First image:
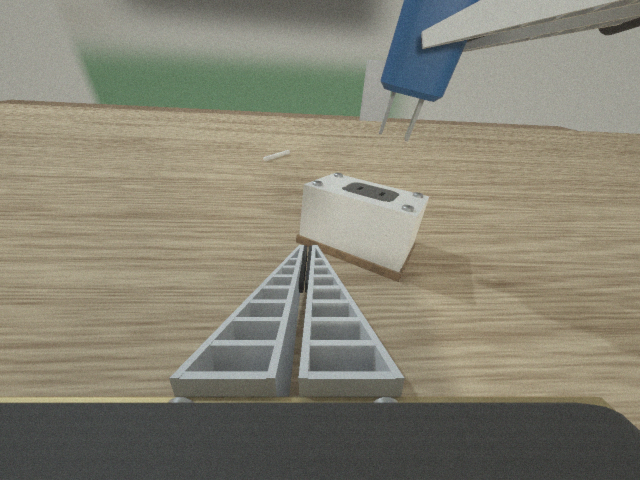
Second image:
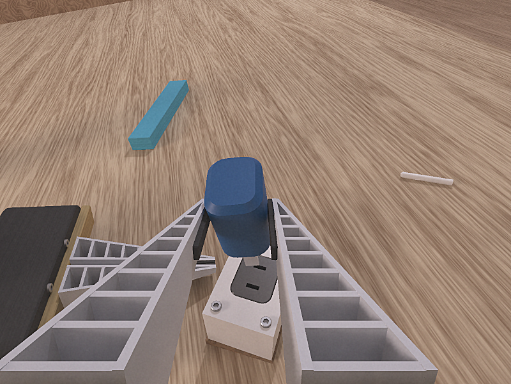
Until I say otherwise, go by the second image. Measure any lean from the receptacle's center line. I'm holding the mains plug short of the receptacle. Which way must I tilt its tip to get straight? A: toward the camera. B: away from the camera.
A

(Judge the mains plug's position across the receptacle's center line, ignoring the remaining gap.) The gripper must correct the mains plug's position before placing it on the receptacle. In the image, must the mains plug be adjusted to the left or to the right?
To the right

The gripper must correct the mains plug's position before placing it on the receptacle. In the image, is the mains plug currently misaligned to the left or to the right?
To the left

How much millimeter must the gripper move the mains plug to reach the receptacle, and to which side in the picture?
1.8 mm to the right

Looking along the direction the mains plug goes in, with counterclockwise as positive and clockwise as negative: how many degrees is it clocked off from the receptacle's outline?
18°

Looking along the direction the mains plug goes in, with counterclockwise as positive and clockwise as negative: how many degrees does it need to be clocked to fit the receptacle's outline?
-18°

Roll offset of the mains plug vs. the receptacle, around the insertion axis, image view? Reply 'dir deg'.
ccw 18

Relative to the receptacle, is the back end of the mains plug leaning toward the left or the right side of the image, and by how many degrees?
Toward the left side, 7 degrees

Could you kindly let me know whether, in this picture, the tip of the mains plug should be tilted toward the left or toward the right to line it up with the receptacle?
The tip should be tilted toward the left.

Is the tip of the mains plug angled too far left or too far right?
Too far right

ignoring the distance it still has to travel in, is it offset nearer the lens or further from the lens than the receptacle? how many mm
nearer the lens, 4.7 mm
